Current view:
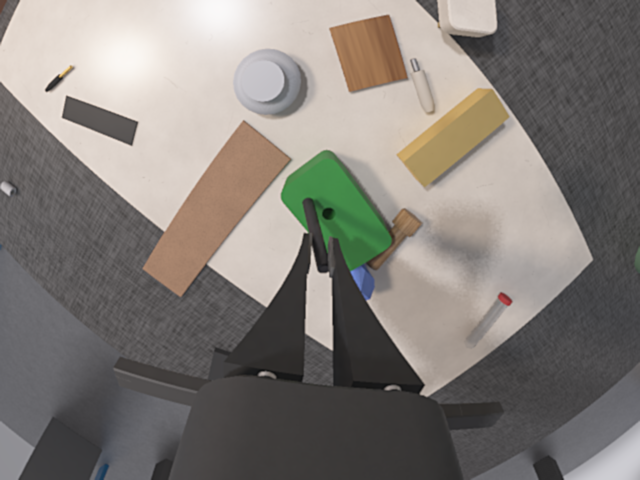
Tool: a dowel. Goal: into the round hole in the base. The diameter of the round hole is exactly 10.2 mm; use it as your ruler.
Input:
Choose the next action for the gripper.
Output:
Tilt the dowel's rear end 10° left and 16° towards the camera, pivoting on its tip. Move the dowel 15 mm right and 12 mm away from the camera. Then guide it straight in.
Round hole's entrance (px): (328, 213)
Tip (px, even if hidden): (307, 201)
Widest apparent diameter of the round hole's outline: 14 px
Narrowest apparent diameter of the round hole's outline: 13 px
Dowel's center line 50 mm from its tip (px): (319, 249)
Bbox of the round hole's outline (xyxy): [321, 207, 335, 220]
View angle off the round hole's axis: 21°
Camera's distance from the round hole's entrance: 24.4 cm
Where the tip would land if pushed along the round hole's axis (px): (308, 197)
